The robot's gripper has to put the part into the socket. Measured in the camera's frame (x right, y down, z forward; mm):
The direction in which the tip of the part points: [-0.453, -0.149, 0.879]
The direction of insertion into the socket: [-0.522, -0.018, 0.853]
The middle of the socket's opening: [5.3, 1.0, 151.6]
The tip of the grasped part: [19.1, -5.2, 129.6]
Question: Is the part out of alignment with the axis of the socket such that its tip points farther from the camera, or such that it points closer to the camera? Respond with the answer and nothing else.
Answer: Farther
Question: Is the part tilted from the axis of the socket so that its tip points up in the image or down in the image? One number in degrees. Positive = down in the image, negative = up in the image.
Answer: -8
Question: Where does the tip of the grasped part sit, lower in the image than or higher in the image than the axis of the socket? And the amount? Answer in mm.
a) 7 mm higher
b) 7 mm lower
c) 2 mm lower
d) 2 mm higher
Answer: a
